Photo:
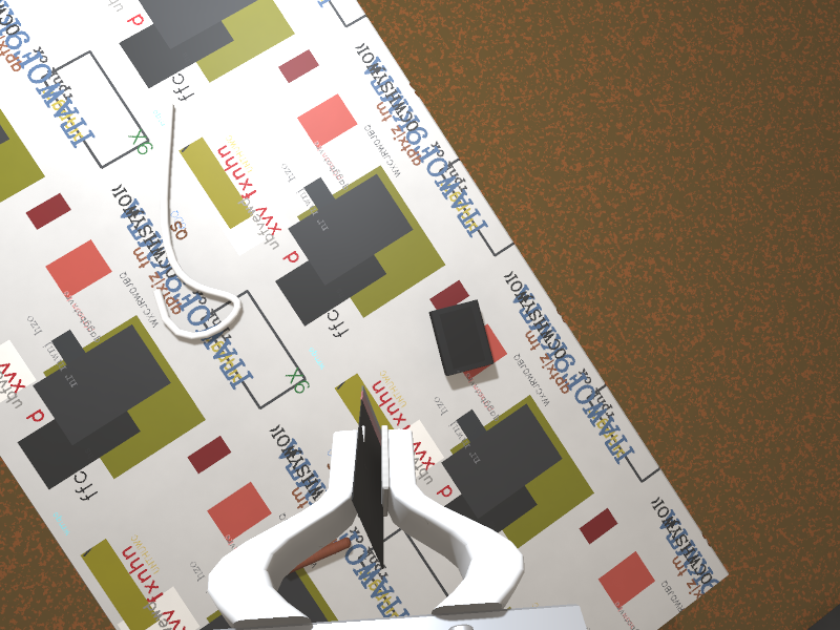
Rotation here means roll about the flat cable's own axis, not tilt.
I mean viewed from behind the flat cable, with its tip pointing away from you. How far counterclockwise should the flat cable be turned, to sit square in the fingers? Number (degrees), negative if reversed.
-20
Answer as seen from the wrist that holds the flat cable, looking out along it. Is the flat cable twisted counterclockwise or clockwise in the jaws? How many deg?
20° counterclockwise
